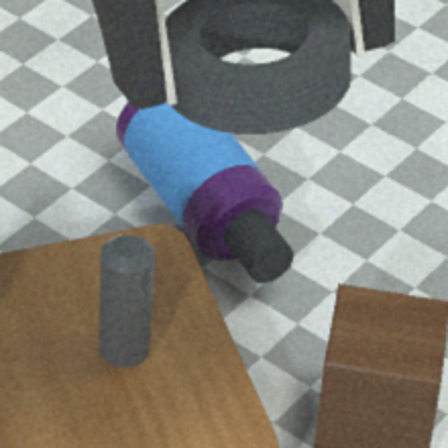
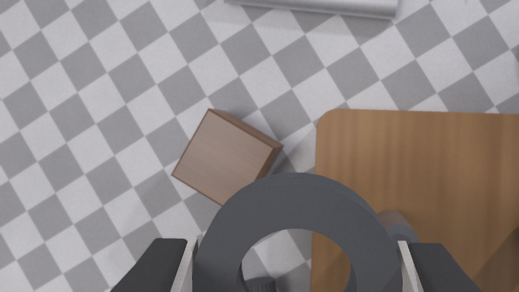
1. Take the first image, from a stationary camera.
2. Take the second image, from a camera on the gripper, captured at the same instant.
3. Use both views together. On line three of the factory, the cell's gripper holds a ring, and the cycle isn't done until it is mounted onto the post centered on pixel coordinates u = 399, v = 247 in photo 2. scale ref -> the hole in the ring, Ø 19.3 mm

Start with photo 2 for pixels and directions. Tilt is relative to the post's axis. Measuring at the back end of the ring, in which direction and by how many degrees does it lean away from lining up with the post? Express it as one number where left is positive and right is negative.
-5°
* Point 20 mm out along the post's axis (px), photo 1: (130, 167)
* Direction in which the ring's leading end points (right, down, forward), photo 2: [0.06, -0.15, 0.99]
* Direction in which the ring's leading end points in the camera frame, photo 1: [0.08, 0.82, 0.56]
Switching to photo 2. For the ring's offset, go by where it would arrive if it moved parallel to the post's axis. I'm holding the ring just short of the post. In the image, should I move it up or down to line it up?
down
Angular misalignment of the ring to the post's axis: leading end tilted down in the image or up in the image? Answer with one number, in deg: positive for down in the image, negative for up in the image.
-7
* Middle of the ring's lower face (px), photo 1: (256, 79)
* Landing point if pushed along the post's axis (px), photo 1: (243, 237)
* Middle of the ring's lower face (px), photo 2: (295, 265)
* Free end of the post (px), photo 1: (128, 246)
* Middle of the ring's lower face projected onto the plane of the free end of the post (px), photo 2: (308, 227)
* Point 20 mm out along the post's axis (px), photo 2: (409, 267)
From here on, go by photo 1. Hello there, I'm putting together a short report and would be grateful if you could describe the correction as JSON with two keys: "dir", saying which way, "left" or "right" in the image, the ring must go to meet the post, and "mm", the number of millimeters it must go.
{"dir": "left", "mm": 22}
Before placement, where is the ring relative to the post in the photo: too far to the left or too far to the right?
It's too far to the right.
